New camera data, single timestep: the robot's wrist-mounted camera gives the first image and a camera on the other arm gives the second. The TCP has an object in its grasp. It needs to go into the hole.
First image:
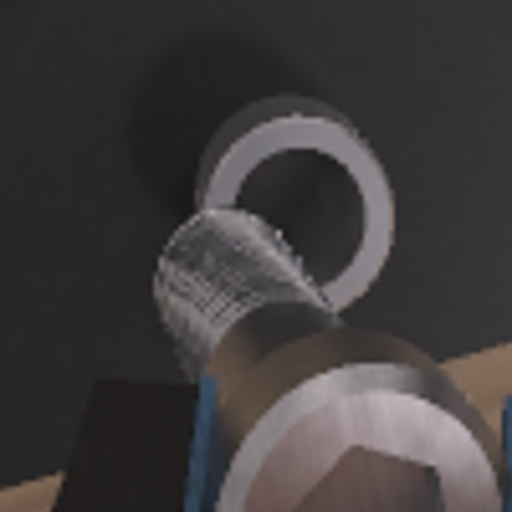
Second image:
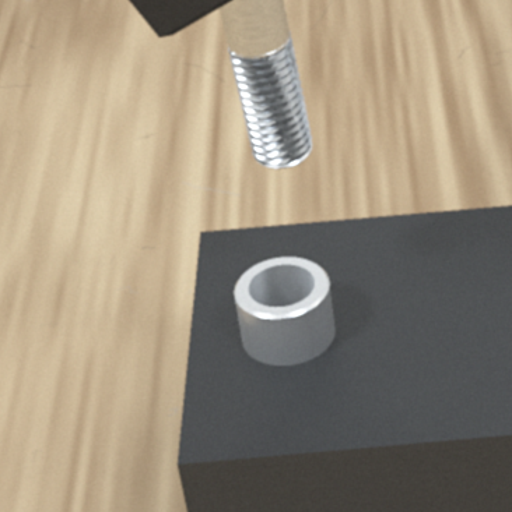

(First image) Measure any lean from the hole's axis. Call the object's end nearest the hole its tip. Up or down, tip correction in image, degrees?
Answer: Down 2°
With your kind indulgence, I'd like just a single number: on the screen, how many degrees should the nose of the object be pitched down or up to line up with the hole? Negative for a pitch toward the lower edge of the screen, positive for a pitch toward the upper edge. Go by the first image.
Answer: -2°
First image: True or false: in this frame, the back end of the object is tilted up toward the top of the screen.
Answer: False
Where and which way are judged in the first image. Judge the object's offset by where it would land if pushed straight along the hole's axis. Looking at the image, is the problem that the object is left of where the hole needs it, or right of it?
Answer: It's left of it.
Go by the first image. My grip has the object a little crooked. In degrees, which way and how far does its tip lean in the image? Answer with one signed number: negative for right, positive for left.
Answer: 6°
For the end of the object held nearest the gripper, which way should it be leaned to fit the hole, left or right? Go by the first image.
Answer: left
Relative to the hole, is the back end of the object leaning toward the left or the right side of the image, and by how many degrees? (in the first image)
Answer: Toward the right side, 6 degrees
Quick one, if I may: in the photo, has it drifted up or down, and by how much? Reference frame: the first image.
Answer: Up, 1 mm
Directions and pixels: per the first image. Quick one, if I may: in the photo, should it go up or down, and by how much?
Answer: Down, 1 mm
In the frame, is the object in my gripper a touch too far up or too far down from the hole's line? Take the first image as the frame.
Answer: up
